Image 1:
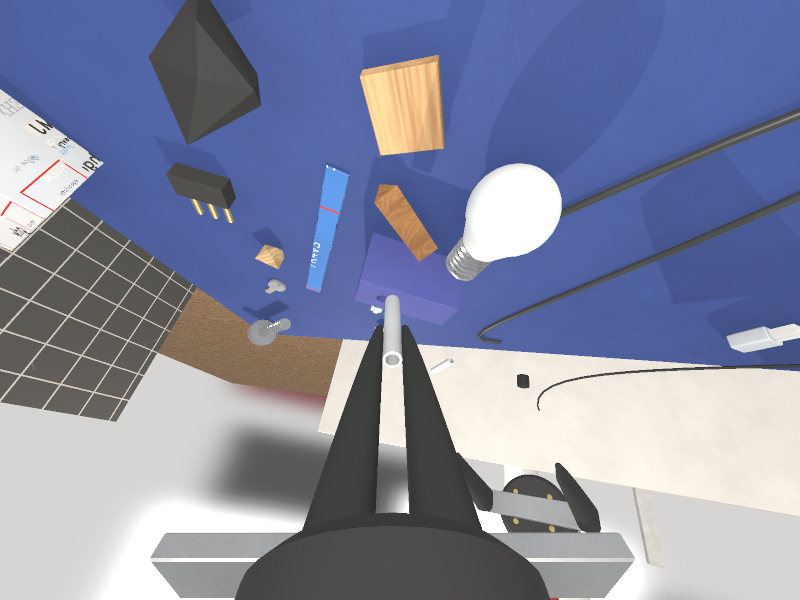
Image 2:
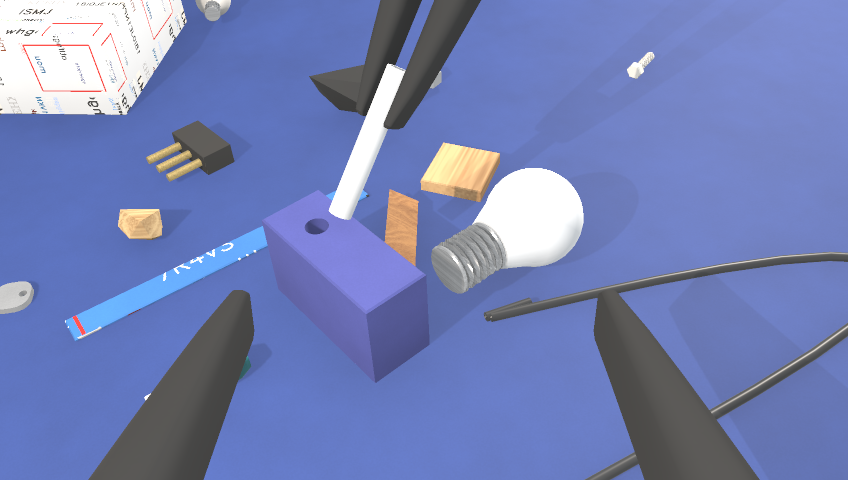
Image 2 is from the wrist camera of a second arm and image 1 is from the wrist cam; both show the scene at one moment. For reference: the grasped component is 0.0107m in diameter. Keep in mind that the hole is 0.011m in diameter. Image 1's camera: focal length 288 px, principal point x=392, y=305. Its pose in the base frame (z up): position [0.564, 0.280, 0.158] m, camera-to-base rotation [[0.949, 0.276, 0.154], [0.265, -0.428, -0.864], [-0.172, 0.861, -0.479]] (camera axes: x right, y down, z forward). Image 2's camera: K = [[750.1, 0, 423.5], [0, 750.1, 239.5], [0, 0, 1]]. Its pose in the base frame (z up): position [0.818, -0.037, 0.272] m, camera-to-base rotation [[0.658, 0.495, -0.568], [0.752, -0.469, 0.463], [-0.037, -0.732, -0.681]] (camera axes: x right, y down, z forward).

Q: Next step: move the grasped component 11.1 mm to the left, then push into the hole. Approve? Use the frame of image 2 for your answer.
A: No. Swing the grasped component's rear end 29° to the left and 20° nearer to the camera, pivoting on its tip. Then make that move, and slide it straight in.
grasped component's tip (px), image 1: x=392, y=301
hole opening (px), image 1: x=383, y=299
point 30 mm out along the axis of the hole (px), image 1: x=375, y=334
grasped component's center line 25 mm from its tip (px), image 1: x=392, y=318
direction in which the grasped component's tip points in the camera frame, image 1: [0.00, -0.46, 0.89]
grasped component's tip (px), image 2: x=339, y=214
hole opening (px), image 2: x=316, y=226
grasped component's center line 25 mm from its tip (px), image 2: x=360, y=163
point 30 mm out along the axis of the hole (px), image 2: x=307, y=173
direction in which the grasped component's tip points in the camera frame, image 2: [-0.39, 0.87, 0.29]
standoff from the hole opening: 5.1 mm
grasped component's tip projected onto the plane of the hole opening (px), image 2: x=341, y=222
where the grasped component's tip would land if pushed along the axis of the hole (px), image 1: x=393, y=295
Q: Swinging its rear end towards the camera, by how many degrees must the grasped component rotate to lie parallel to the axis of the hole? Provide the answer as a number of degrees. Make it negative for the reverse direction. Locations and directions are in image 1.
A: -35
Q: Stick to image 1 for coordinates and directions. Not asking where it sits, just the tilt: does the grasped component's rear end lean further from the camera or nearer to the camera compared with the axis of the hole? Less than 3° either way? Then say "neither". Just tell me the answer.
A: nearer
